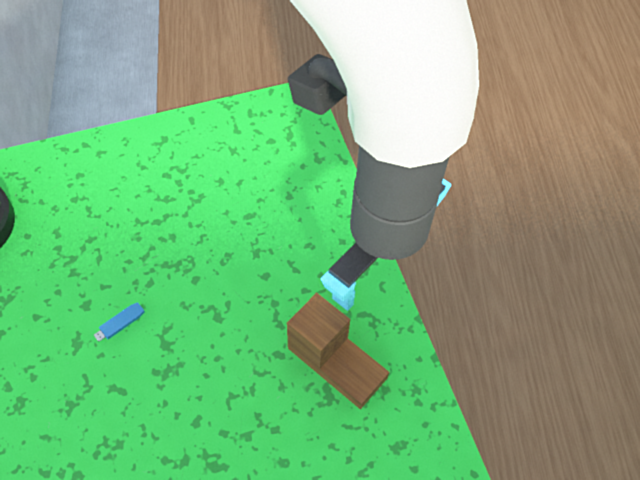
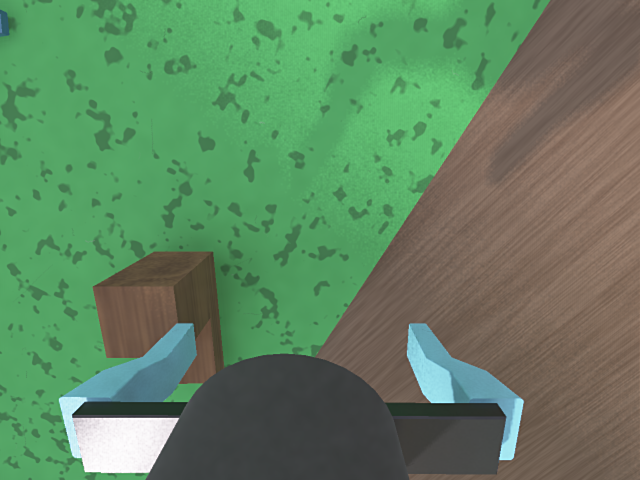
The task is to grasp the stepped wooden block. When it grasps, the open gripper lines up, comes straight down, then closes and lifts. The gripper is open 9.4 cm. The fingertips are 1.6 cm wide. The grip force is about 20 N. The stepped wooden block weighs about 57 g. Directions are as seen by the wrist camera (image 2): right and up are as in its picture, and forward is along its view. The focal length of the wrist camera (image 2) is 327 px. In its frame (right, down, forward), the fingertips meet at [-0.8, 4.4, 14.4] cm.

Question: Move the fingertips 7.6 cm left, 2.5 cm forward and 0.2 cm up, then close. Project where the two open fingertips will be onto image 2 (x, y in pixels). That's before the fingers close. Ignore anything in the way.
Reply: [68, 321] and [248, 321]

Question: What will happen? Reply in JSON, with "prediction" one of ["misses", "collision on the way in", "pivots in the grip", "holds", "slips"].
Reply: {"prediction": "holds"}

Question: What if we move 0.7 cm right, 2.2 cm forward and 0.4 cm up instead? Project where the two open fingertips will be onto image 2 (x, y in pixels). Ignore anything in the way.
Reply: [225, 318] and [409, 318]

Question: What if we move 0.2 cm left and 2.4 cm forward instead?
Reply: [209, 325] and [391, 325]

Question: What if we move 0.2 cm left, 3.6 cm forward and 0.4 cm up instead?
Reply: [215, 312] and [386, 312]
